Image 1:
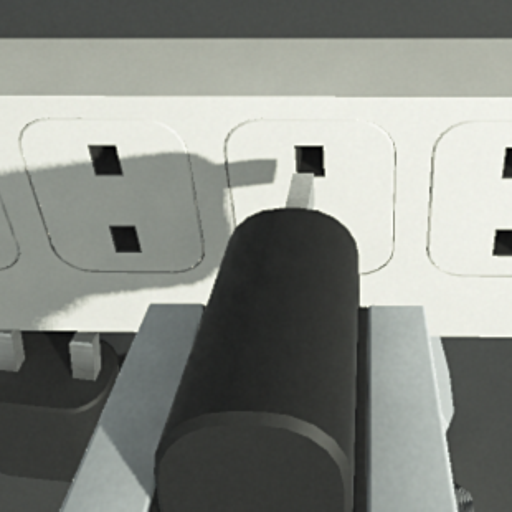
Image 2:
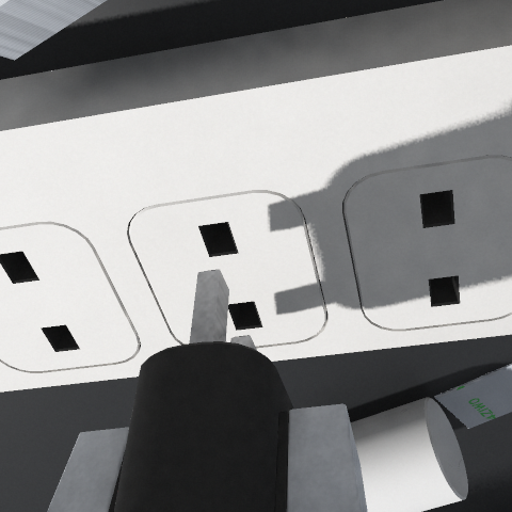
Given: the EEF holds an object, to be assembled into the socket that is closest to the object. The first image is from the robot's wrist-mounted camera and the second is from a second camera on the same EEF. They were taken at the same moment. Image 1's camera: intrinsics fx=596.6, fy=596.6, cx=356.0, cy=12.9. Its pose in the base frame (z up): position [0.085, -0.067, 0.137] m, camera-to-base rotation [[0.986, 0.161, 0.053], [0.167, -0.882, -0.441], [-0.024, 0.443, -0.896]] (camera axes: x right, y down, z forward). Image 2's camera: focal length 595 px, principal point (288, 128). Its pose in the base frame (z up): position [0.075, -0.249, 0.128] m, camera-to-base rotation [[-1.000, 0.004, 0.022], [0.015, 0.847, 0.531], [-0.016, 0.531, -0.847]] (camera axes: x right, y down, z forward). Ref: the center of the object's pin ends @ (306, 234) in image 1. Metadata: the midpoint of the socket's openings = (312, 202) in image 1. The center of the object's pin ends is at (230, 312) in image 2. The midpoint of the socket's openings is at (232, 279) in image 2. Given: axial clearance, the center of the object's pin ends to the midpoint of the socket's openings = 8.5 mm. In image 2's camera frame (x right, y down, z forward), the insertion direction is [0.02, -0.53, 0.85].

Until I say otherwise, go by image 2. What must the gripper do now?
Swing the object's back end 3 degrees left and 8 degrees closer to the camera, pivoting on its tip. Then push it straight in.
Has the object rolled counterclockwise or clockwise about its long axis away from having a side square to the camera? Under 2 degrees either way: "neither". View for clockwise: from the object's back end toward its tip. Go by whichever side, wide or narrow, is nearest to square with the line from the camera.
counterclockwise
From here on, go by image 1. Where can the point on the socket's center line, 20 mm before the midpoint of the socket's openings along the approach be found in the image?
(302, 283)
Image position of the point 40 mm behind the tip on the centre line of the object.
(274, 431)
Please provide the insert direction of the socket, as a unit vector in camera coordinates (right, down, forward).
[0.02, -0.44, 0.90]
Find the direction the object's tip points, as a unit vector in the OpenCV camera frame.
[0.03, -0.31, 0.95]
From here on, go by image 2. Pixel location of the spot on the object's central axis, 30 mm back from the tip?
(218, 487)
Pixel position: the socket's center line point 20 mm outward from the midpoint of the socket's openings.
(221, 365)
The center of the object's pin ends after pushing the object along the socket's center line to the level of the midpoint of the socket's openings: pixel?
(234, 279)
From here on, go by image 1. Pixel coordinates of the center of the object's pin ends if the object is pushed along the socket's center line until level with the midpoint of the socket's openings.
(310, 202)
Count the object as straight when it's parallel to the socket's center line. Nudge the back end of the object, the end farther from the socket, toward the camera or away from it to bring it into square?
Away from it
